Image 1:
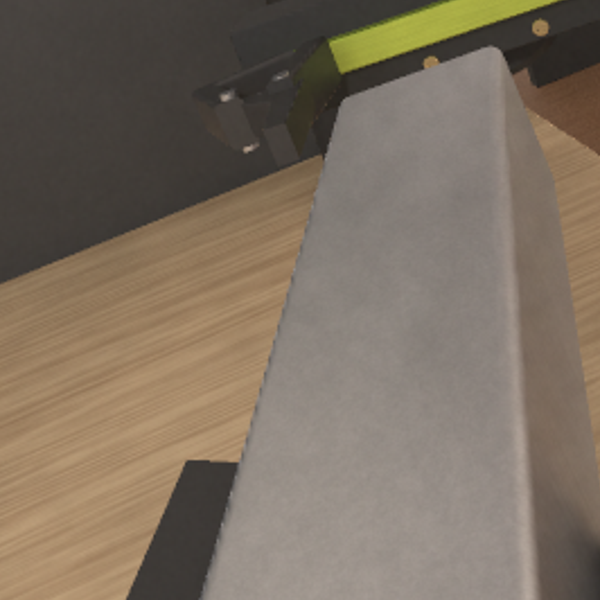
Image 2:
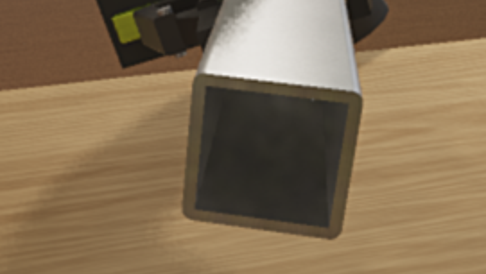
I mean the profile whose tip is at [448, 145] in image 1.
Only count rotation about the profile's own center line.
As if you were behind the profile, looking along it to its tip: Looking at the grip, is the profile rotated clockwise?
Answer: no

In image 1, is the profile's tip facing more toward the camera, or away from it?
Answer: away

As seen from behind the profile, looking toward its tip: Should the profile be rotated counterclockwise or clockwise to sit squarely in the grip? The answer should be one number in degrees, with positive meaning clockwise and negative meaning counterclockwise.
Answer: 24

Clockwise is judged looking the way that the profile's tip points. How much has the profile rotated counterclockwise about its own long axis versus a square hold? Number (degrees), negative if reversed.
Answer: 24
